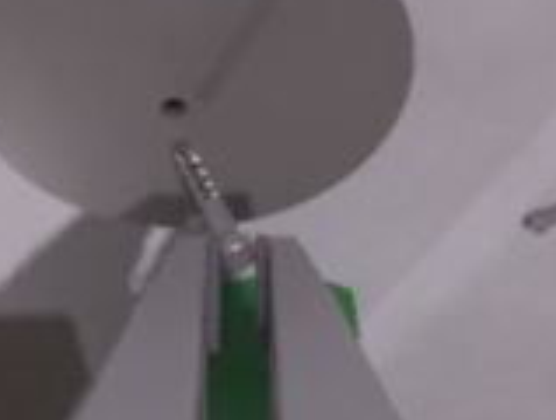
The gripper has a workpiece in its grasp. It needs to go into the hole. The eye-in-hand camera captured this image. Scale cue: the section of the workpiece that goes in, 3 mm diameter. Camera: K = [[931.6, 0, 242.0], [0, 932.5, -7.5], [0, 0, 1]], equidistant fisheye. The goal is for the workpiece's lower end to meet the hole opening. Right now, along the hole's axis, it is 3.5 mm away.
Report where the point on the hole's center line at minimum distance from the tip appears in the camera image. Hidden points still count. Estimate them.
[173, 126]
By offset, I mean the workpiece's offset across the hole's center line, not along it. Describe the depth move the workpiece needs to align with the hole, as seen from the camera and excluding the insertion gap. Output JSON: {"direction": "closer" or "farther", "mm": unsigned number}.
{"direction": "closer", "mm": 5}
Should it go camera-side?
Yes.
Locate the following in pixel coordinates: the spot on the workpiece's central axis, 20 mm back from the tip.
[231, 241]
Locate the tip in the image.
[184, 152]
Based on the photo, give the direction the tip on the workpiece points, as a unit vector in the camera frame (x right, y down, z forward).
[-0.35, -0.43, 0.83]
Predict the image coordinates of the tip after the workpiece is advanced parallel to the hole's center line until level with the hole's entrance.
[184, 134]
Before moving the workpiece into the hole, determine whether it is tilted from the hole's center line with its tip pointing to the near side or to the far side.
far side
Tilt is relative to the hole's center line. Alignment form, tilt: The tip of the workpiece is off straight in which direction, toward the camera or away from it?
The tip is off straight by 11° away from the camera.
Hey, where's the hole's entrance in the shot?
[173, 108]
